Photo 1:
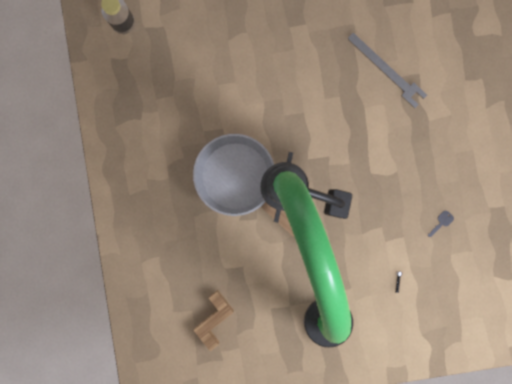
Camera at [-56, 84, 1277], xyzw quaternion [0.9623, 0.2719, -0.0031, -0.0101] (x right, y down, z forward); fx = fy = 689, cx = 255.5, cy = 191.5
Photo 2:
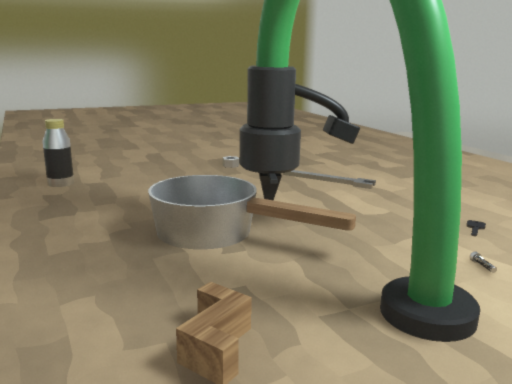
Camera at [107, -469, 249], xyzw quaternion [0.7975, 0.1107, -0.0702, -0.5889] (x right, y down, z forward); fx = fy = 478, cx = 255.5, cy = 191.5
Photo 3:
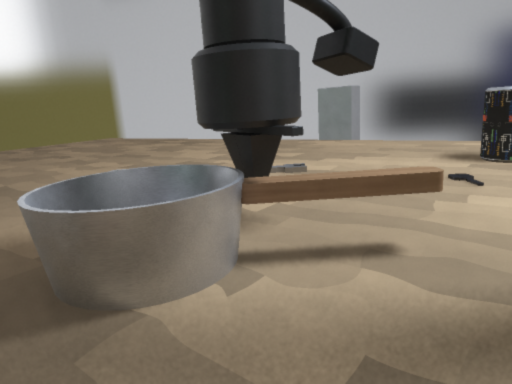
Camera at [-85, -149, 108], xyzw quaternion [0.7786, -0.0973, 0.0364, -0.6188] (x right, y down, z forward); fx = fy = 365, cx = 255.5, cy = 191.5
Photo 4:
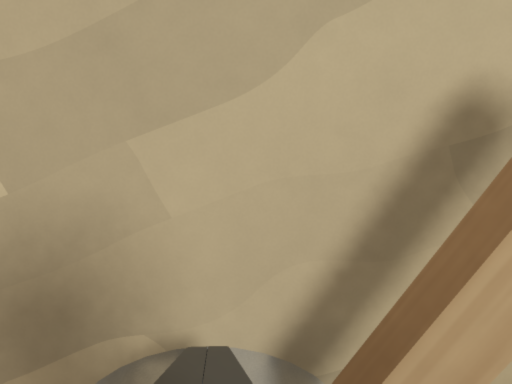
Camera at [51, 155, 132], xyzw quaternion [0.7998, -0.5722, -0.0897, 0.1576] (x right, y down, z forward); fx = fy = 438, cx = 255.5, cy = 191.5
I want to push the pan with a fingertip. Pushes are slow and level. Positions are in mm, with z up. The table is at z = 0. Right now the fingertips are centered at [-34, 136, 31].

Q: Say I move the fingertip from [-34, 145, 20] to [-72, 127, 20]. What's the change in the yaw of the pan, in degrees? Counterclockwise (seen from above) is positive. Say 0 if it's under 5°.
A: 0
